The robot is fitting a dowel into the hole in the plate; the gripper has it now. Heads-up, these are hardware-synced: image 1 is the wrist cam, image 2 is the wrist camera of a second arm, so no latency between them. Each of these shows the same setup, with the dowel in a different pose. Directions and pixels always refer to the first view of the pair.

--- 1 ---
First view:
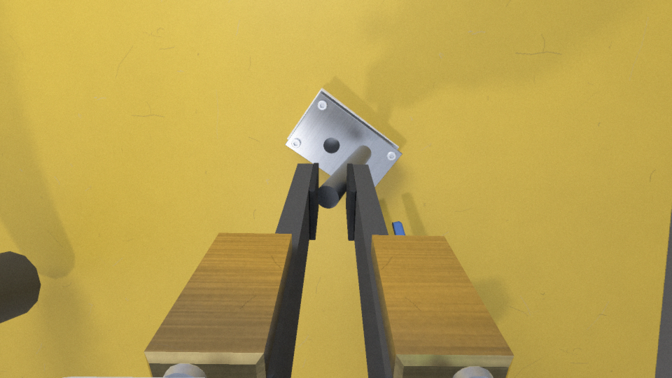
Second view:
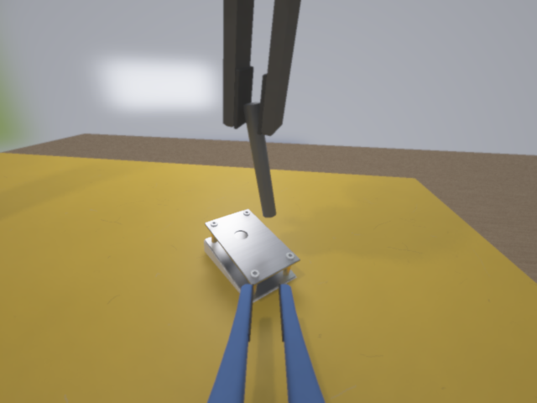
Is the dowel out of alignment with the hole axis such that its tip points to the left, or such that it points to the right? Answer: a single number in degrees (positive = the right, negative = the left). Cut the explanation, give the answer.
16.1
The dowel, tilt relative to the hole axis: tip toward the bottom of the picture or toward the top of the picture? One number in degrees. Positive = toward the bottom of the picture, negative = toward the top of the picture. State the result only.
0.4
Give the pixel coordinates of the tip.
(363, 153)
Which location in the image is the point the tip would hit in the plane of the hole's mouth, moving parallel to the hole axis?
(360, 143)

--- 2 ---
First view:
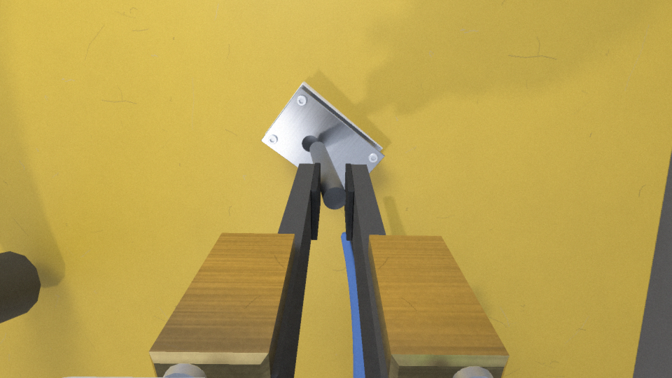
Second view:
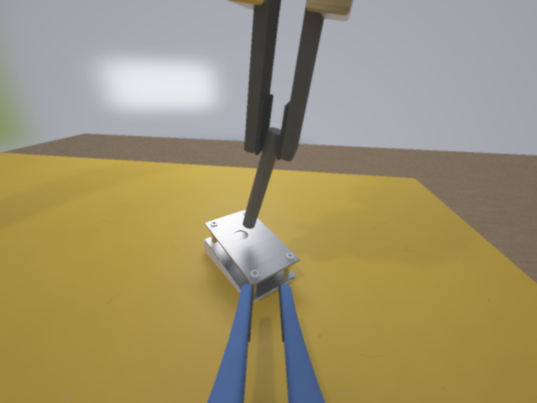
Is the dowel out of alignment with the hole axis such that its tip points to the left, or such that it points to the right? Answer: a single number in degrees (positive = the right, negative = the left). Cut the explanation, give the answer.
-8.0
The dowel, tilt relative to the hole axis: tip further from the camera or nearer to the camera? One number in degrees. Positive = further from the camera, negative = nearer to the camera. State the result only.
1.9
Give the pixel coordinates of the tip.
(317, 149)
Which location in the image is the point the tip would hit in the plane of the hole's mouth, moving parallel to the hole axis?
(318, 144)

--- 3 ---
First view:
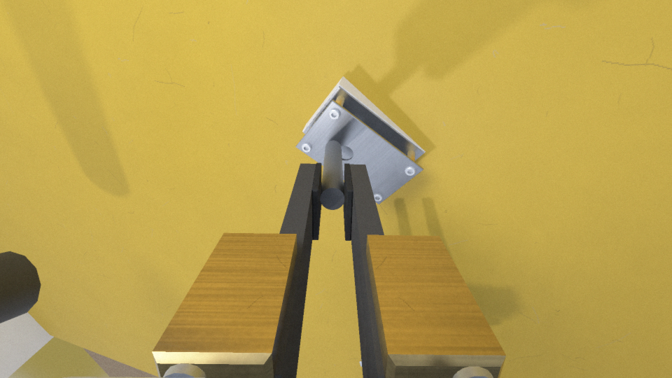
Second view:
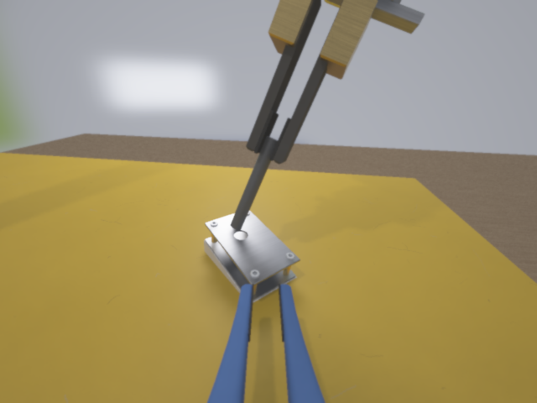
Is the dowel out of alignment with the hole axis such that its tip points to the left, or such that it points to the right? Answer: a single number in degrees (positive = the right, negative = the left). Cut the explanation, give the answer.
-6.1
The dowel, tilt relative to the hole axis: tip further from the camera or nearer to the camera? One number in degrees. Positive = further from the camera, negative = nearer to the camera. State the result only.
21.1
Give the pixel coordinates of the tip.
(333, 148)
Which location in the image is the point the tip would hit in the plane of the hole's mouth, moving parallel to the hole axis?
(334, 146)

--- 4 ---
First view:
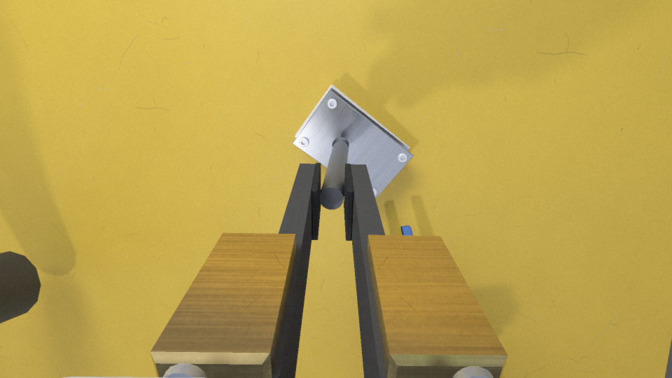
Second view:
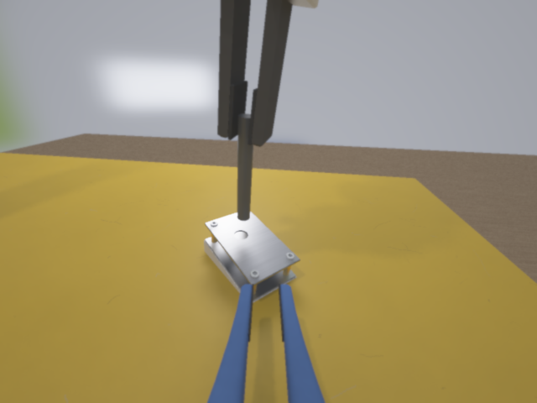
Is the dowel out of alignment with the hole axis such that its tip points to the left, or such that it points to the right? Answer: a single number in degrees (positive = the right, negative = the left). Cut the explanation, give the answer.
2.7
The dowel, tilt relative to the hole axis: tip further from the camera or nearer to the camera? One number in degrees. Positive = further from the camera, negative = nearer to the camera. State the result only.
0.3
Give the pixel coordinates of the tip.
(340, 149)
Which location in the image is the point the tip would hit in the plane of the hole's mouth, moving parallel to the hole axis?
(340, 142)
